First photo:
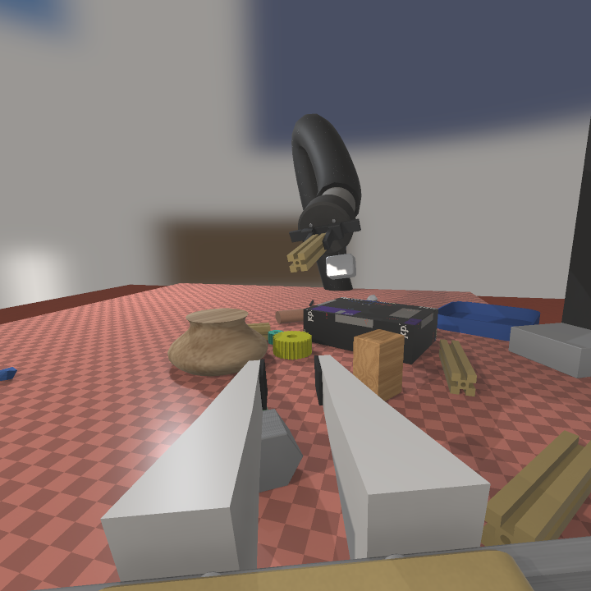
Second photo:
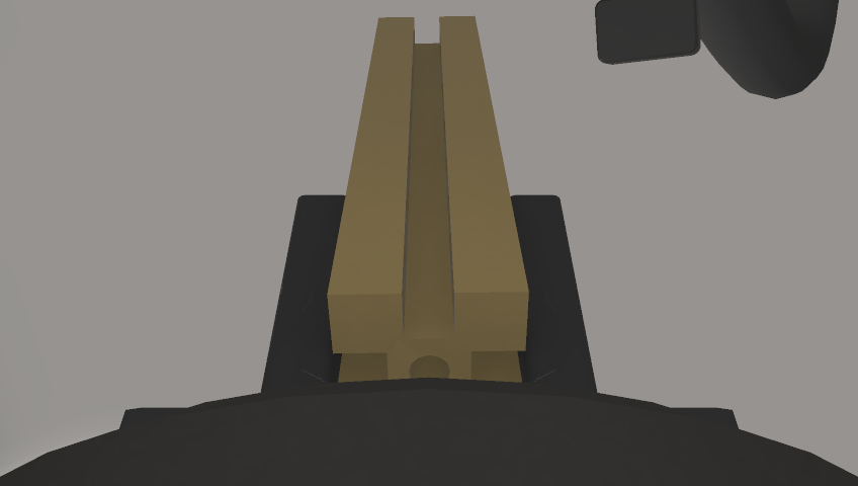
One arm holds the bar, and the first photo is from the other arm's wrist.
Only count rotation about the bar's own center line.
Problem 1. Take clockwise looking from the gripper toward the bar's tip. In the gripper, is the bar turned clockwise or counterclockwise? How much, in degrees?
Counterclockwise, 1°
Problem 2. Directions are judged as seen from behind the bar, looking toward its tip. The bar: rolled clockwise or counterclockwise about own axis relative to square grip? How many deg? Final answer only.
Counterclockwise, 1°
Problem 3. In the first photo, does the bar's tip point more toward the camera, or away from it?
Toward
